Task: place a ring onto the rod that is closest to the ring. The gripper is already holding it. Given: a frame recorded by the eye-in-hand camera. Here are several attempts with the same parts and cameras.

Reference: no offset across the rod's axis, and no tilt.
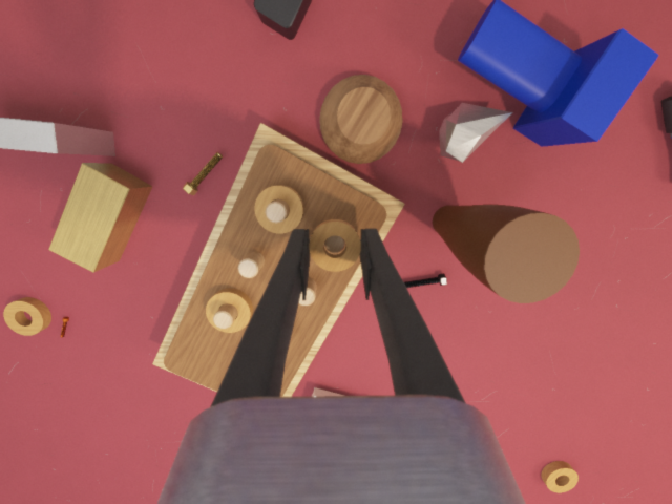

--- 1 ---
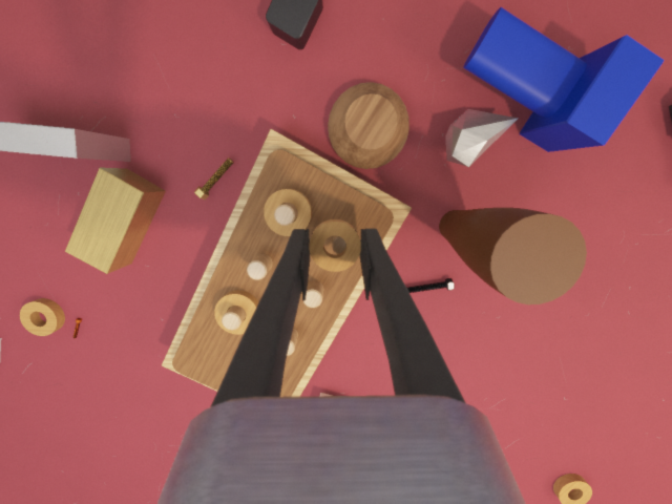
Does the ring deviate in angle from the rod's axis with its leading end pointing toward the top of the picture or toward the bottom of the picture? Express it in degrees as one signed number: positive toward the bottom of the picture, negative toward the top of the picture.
-1.7
